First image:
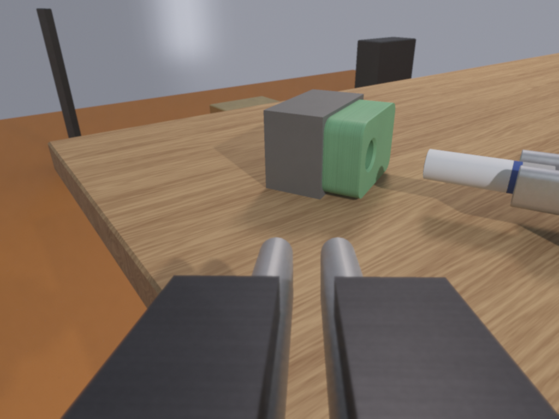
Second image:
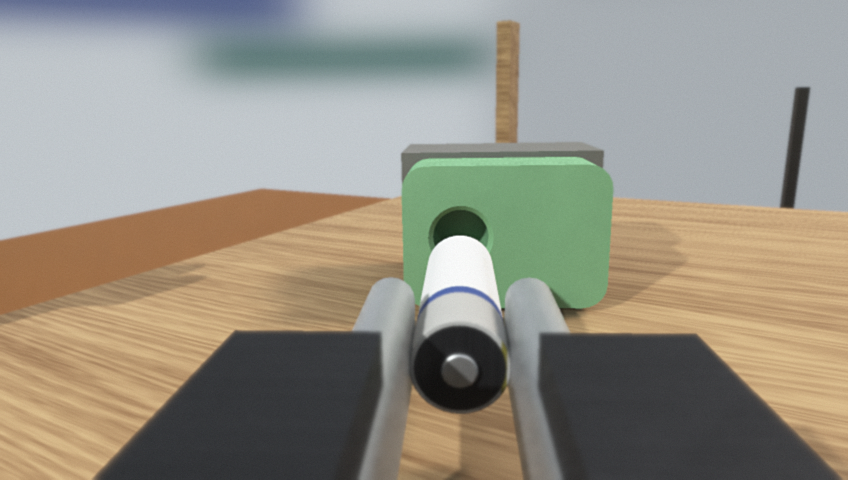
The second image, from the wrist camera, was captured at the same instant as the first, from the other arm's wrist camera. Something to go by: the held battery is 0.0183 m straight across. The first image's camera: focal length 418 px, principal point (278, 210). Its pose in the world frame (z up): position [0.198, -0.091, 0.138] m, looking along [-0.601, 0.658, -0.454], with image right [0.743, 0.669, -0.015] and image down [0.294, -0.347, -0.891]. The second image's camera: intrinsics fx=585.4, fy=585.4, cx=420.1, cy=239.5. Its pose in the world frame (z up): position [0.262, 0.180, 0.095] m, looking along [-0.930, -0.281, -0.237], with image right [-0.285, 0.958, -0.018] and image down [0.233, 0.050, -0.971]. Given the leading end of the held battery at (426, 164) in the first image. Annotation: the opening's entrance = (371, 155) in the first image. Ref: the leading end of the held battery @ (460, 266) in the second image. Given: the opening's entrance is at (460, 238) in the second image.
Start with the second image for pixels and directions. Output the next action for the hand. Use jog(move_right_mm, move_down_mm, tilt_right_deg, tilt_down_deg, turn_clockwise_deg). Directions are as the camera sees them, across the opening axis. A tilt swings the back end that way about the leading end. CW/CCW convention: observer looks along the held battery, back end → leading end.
jog(0.3, -0.1, 0, 0, 0)
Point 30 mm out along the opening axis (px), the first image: (418, 162)
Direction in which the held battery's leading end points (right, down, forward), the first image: [-0.87, -0.21, 0.44]
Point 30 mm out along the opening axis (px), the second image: (461, 262)
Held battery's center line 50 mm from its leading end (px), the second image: (459, 335)
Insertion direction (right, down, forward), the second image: [0.06, -0.24, 0.97]
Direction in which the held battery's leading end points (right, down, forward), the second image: [0.07, -0.24, 0.97]
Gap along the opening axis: 3.46 cm
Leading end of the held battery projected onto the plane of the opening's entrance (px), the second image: (459, 238)
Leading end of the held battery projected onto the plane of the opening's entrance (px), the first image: (370, 155)
